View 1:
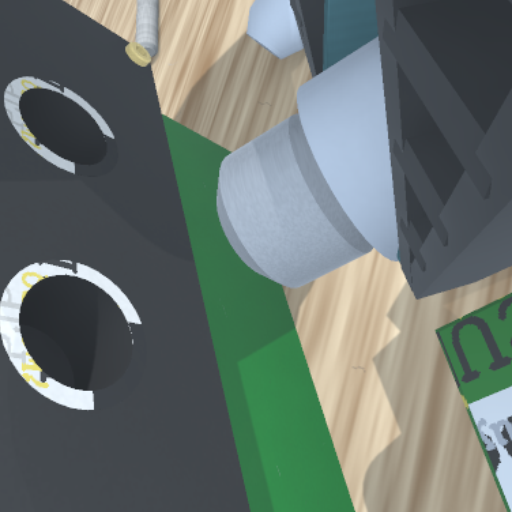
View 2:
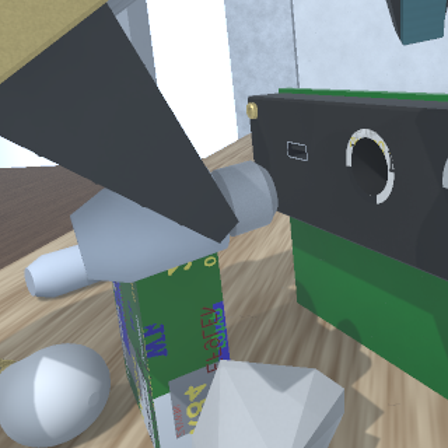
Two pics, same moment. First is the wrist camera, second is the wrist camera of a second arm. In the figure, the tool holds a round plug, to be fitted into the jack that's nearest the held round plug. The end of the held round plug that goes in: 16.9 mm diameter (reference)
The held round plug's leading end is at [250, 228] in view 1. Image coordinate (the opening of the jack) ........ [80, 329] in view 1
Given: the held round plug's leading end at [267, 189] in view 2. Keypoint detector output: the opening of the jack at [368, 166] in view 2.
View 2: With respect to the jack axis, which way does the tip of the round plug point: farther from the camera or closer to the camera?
Closer
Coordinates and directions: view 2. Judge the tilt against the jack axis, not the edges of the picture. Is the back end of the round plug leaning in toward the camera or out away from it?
away
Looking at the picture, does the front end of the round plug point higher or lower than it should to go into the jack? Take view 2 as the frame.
higher
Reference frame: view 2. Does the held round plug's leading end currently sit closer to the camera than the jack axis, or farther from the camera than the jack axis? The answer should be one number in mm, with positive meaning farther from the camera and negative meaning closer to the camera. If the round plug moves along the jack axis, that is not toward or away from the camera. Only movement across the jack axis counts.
3
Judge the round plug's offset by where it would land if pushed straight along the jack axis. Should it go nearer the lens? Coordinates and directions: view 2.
Yes
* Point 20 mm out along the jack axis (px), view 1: [178, 251]
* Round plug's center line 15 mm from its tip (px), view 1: [361, 166]
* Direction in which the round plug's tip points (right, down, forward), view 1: [-0.82, 0.47, 0.32]
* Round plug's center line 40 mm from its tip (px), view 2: [88, 244]
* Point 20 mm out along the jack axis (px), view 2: [309, 180]
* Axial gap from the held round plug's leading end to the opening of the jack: 30 mm
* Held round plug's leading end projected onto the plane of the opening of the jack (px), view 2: [361, 167]
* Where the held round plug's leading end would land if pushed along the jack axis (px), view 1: [87, 353]
